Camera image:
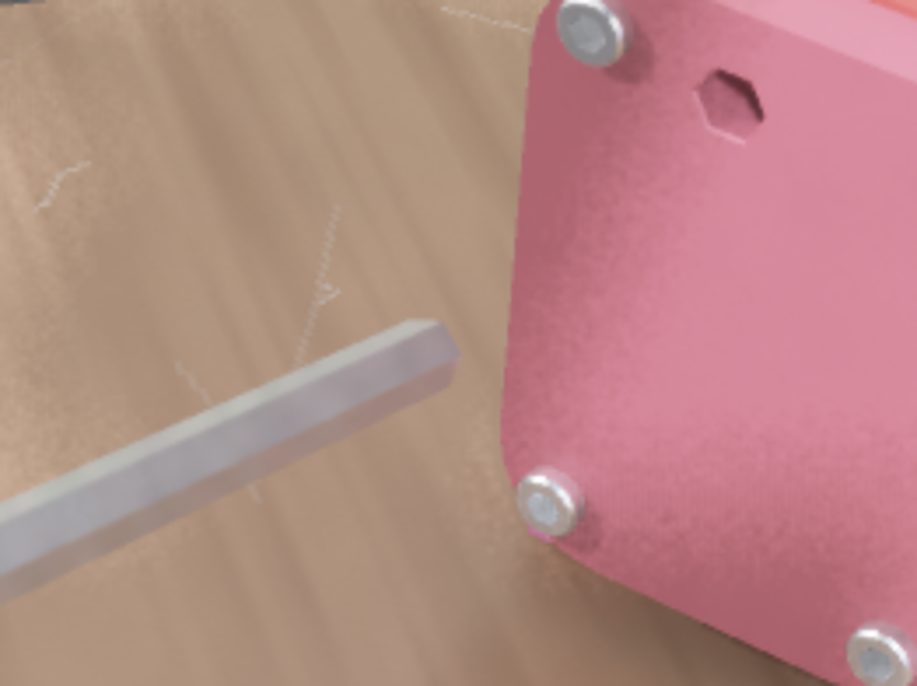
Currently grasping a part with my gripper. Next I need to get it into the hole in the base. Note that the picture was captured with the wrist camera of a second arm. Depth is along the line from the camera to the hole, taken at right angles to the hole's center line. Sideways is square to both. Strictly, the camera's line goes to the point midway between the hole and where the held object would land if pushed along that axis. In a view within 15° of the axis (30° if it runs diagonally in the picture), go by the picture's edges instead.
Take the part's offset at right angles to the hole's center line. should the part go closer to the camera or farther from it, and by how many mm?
farther from the camera, 1 mm
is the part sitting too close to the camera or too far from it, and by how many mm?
too close to the camera, 1 mm
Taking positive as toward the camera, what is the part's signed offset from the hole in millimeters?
+1 mm
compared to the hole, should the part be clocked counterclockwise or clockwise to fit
clockwise
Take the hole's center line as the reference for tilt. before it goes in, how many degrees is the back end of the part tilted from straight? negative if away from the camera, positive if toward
+13°
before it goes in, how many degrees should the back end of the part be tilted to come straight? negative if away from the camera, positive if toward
-13°
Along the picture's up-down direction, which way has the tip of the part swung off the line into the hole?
Downward
